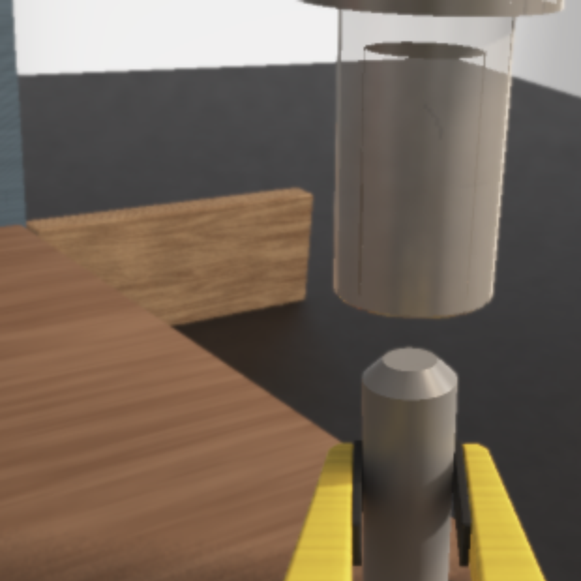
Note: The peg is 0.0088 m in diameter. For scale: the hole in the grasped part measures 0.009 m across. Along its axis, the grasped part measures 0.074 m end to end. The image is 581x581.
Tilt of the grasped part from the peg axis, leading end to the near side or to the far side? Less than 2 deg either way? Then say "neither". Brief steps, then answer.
Leading end at (412, 292)
20 mm back along its center line: (425, 29)
If it were straight, that would be at (418, 31)
The difference has a component of 2.7 px to the far side
At about 2.47 px/mm, that's 2.7 / 2.47 = 1.1 mm
Its tail end leans asin(1.1 / 20) = 3° that way, so its leading end points to the near side
So: Near side
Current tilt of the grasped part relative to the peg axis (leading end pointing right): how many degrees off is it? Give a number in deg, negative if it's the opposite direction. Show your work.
Leading end at (412, 292)
20 mm back along its center line: (425, 29)
If it were straight, that would be at (418, 31)
The difference has a component of 7.3 px right
At about 13.74 px/mm, that's 7.3 / 13.74 = 0.5 mm
Its tail end leans asin(0.5 / 20) = 1° that way, so its leading end points left
So: -1
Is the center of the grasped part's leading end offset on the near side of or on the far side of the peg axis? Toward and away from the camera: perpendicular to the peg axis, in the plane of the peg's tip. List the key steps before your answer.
Leading end at (412, 292), peg at (410, 359)
Gap along the axis ≈ 9.1 mm
Pushed straight on, it lands at (410, 392)
Its miss has a component of 33.1 px to the near side
Scale that way ≈ 4.94 px/mm
Offset = 33.1 / 4.94 = 6.7 mm
So: Near side
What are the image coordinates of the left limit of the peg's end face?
(382, 359)
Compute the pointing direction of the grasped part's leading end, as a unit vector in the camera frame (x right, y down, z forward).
[-0.03, 0.87, 0.49]
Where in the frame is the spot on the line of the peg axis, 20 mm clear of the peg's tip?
(415, 136)
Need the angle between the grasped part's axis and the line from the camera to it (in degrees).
71
